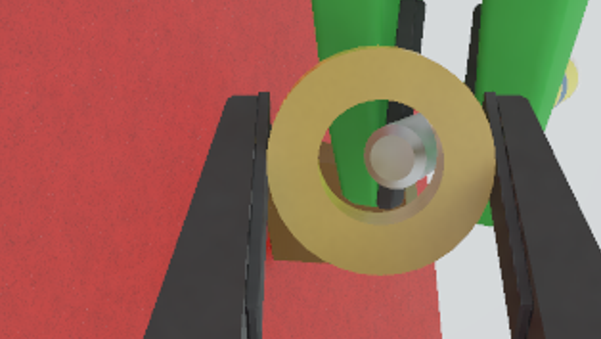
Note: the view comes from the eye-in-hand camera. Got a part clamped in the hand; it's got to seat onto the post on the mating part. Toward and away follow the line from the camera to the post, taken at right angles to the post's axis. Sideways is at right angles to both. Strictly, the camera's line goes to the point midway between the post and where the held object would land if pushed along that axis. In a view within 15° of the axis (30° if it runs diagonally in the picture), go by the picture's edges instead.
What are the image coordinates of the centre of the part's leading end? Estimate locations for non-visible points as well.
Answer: (377, 153)
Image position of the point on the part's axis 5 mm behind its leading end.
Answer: (380, 161)
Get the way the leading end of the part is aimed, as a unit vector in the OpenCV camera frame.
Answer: [0.00, -0.07, 1.00]
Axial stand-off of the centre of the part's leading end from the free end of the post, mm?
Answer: 5.4 mm
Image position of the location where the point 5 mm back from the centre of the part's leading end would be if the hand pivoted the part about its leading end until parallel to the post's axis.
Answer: (362, 160)
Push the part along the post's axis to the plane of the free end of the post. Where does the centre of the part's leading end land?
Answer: (392, 146)
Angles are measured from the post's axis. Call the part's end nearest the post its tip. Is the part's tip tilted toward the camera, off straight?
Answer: No.
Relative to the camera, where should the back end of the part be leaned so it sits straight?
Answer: Away from the camera
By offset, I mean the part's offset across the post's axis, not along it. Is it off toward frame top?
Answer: Yes
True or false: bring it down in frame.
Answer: True
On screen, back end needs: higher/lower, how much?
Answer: Higher, 9°
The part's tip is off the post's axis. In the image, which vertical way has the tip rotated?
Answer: Up
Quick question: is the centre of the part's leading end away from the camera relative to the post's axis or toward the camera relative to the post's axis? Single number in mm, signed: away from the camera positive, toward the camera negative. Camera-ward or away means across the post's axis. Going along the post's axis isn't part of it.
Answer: -0.6
